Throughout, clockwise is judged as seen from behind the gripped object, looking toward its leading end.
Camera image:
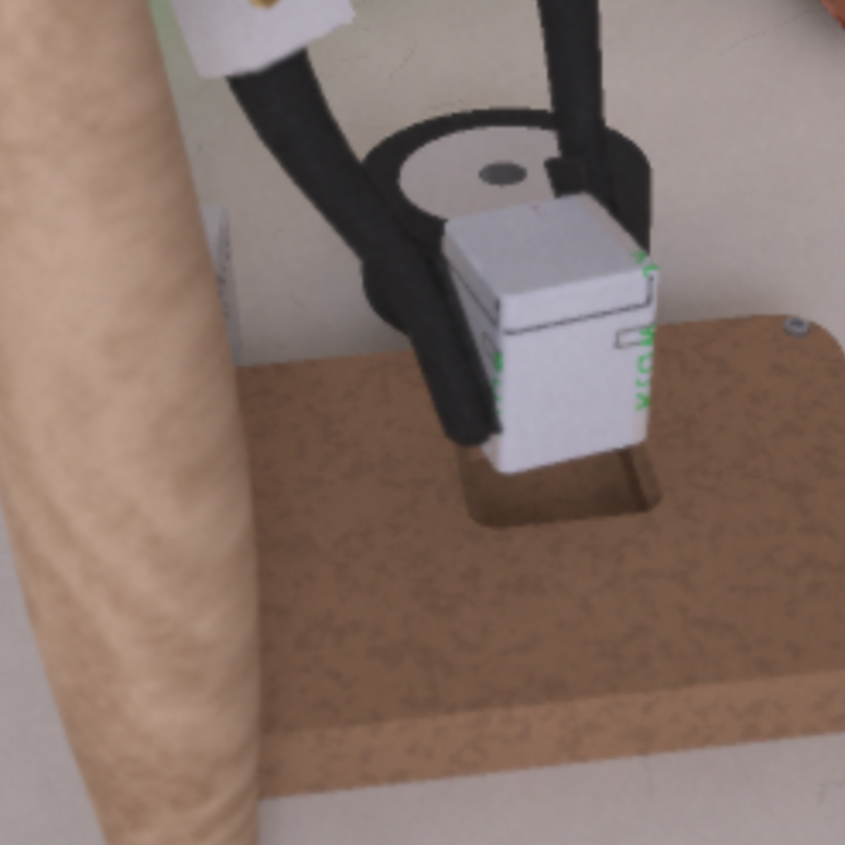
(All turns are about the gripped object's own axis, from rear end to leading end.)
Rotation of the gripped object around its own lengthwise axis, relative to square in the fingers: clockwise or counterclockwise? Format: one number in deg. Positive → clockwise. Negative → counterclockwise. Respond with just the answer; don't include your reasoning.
+30

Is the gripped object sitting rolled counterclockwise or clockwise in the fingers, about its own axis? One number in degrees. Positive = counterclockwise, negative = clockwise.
-30
